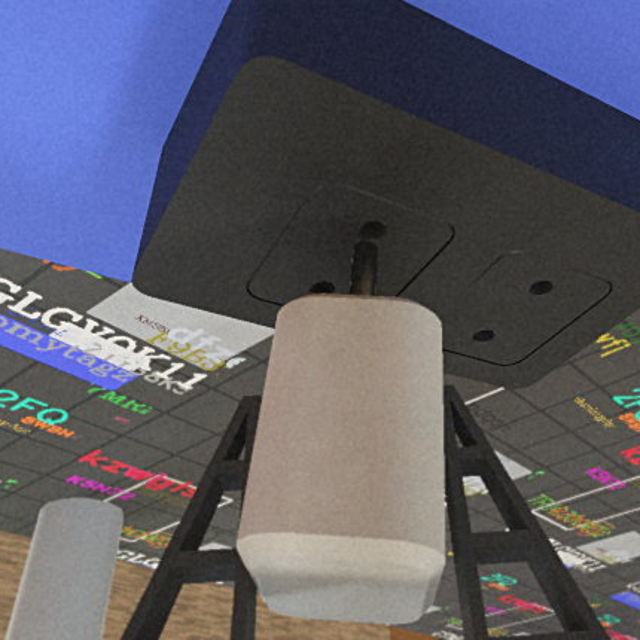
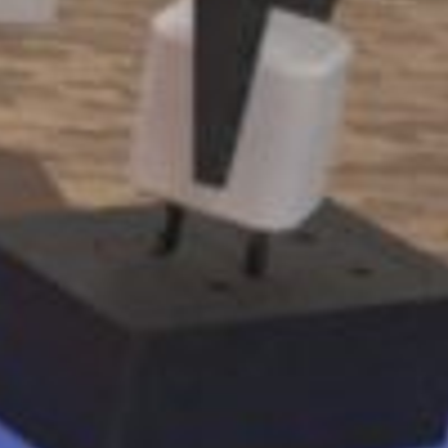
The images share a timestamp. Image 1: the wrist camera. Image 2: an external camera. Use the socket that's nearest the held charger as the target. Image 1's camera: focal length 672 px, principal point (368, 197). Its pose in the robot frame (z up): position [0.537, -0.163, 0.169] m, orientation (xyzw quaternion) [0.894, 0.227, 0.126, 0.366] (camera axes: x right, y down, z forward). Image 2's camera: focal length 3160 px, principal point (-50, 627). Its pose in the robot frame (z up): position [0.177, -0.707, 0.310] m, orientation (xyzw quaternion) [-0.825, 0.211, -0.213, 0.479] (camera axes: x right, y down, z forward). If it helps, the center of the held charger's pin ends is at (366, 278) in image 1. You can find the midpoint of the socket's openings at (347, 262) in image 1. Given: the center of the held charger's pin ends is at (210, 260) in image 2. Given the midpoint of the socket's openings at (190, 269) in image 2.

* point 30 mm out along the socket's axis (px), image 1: (354, 414)
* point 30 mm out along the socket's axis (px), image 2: (217, 130)
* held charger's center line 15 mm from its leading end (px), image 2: (222, 195)
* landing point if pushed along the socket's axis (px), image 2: (208, 268)
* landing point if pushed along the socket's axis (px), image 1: (365, 271)
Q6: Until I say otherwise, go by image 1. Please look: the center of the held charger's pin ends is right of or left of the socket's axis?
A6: right
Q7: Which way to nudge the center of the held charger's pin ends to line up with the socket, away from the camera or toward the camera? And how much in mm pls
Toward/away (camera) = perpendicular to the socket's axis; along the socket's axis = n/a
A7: toward, 2.9 mm
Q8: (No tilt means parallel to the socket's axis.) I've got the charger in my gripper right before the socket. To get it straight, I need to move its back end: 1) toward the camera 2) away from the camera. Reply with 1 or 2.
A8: 1
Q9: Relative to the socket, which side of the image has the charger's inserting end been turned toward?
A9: Right
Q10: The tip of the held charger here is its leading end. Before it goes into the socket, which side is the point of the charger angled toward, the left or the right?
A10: It's angled toward the right.
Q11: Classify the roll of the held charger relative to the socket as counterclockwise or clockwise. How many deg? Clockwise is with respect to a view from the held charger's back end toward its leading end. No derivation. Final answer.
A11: counterclockwise, 30°
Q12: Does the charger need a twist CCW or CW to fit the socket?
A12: It needs a 30° twist CW.
